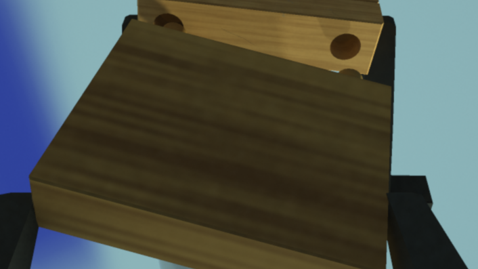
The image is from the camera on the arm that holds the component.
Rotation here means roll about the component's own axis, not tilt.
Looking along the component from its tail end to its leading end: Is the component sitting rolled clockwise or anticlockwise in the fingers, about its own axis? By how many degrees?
clockwise, 8 degrees
